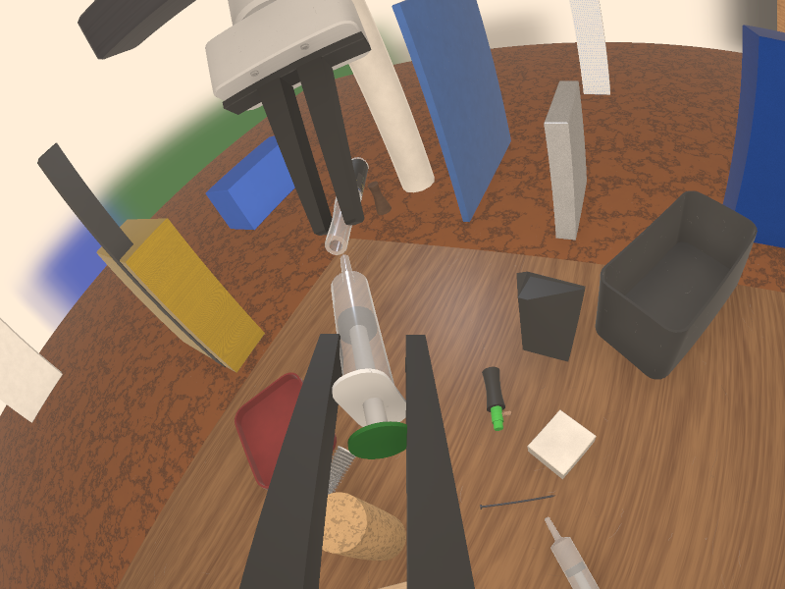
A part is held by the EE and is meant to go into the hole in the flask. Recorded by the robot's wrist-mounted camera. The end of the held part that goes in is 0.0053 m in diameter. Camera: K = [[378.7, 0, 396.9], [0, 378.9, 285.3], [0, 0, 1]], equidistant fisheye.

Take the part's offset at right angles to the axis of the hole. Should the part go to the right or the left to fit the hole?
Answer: It should go to the left.

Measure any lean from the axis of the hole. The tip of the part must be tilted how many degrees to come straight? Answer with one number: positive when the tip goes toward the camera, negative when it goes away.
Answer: +3.9°

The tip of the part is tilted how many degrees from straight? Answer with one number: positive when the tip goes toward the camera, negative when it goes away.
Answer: -3.9°

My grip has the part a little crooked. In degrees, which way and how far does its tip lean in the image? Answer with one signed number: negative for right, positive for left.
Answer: 11.9°

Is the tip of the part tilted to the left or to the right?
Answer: The tip is tilted to the left.

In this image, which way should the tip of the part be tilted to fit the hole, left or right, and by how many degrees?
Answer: Right, 11.9 degrees
